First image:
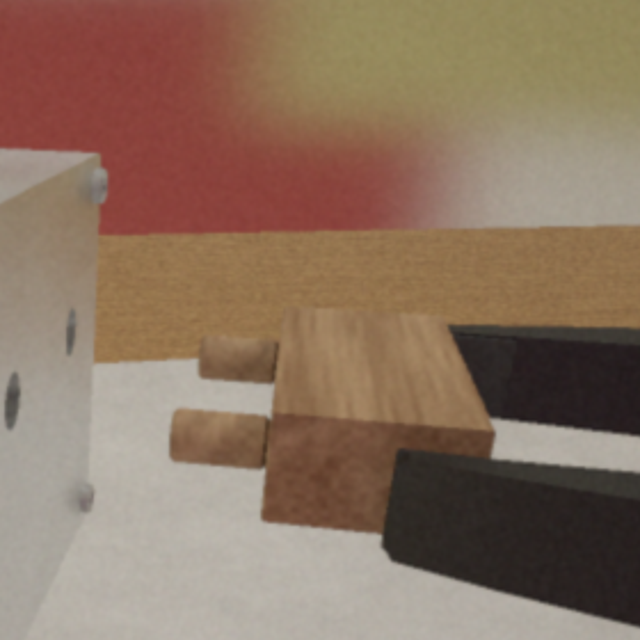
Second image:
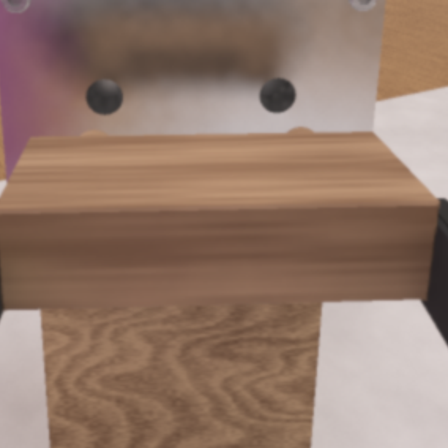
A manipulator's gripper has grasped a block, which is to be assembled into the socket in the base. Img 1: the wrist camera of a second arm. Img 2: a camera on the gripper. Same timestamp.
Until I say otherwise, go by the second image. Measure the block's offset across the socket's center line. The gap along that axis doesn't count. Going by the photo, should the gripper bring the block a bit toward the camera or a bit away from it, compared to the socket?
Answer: A bit toward the camera, 2 mm.
